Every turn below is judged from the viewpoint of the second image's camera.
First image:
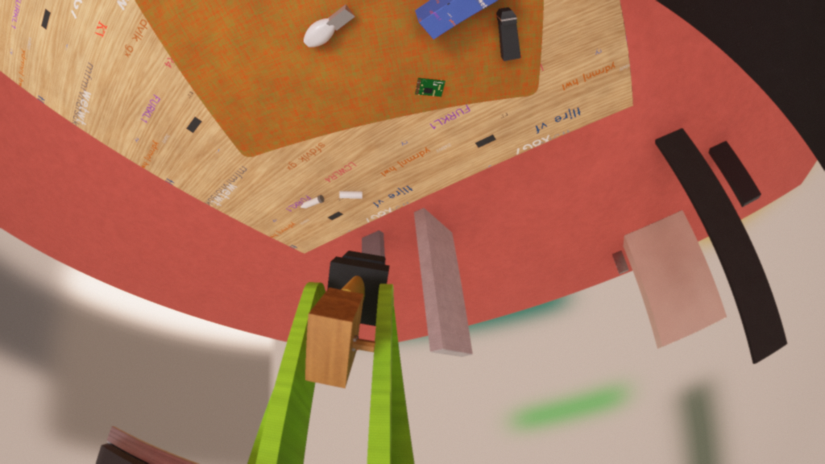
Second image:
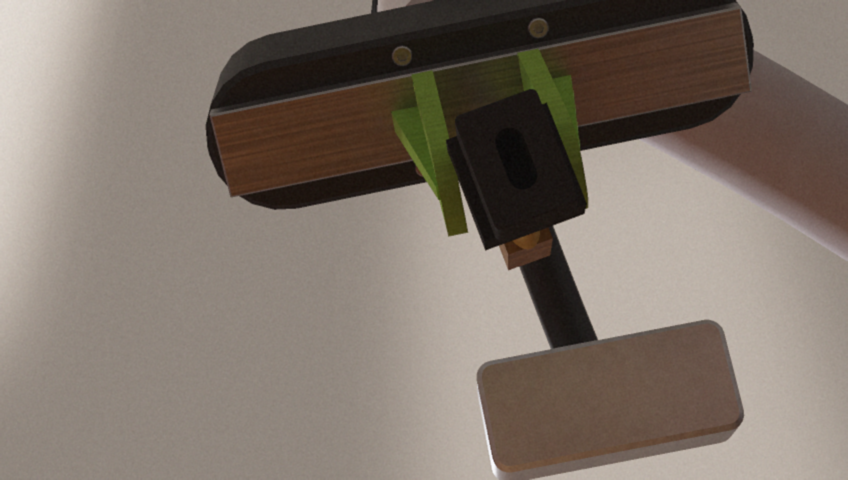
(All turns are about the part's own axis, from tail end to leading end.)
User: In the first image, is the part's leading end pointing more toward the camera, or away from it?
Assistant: Away

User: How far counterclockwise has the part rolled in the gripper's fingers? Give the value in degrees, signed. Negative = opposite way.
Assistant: +9
